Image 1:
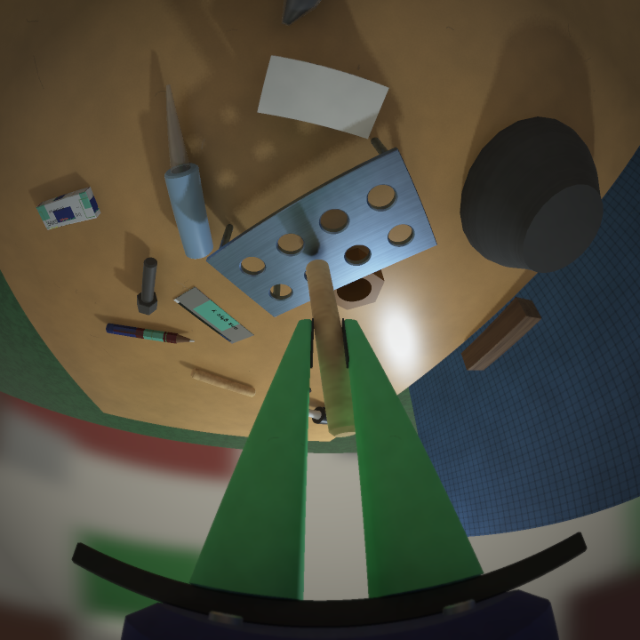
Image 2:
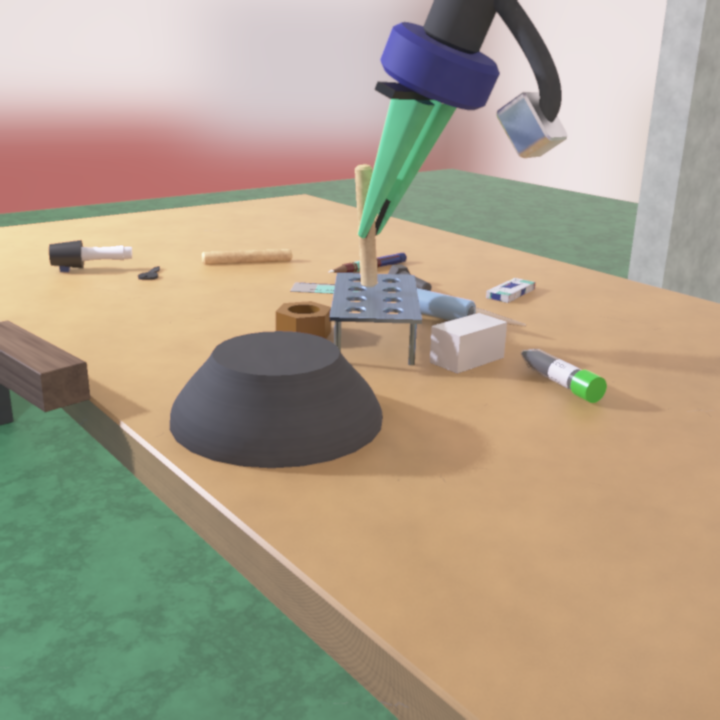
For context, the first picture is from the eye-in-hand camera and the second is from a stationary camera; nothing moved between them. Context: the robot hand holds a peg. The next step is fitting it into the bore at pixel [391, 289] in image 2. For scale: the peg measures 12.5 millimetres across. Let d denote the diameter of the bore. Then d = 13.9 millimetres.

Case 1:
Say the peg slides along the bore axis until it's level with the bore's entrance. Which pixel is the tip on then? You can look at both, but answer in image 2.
(369, 291)
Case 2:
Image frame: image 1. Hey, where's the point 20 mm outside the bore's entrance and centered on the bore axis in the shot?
(289, 270)
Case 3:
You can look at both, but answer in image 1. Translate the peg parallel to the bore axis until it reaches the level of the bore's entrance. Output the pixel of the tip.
(316, 260)
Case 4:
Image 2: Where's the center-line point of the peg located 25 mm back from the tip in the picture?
(368, 253)
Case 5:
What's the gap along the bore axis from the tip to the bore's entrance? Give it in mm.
4.2 mm
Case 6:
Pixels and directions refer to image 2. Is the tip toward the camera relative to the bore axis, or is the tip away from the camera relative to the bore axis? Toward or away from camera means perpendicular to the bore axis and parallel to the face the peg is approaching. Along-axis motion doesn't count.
toward
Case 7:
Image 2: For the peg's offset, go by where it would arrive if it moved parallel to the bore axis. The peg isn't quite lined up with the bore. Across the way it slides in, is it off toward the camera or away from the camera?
toward
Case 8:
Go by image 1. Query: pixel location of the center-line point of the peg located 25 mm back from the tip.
(323, 300)
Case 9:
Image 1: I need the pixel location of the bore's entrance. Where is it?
(290, 245)
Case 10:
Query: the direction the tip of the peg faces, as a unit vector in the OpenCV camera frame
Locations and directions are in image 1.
[-0.13, -0.81, 0.57]
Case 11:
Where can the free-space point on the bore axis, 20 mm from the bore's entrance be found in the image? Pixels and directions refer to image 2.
(392, 264)
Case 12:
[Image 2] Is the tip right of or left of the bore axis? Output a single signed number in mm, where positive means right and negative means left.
-16.7
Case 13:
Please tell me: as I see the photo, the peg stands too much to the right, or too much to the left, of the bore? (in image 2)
Too much to the left
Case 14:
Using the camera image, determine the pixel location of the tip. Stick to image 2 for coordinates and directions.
(369, 285)
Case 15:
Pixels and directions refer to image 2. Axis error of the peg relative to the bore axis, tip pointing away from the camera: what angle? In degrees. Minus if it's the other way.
2
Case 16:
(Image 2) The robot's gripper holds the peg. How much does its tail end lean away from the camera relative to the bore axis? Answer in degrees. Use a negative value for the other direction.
-2
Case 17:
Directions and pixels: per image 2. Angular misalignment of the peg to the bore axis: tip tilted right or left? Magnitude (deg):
right, 4°
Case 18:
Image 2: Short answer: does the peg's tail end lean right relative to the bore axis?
no
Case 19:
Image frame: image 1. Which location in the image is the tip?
(316, 265)
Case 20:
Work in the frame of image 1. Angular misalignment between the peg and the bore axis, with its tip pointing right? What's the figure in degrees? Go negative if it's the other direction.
-4
